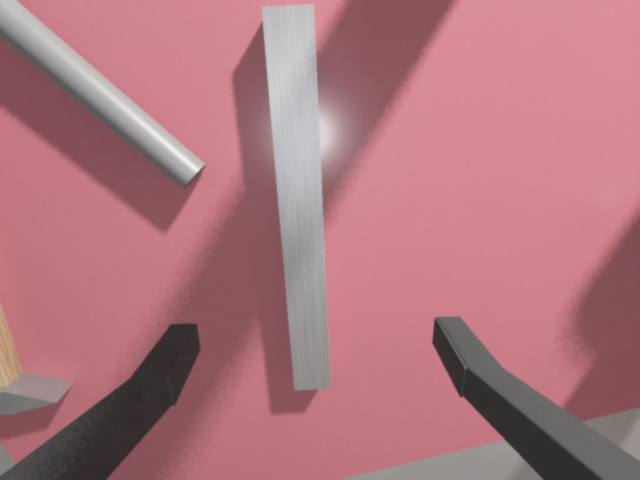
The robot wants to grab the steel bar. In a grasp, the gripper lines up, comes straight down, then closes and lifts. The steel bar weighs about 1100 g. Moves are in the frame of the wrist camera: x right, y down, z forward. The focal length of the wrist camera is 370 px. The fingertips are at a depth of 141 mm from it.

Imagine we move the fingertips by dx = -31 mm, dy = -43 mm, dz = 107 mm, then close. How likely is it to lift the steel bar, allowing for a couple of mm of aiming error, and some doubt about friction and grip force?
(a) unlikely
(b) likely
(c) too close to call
b

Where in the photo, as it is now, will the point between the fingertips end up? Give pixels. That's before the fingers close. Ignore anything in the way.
(271, 228)

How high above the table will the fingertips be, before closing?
12 mm
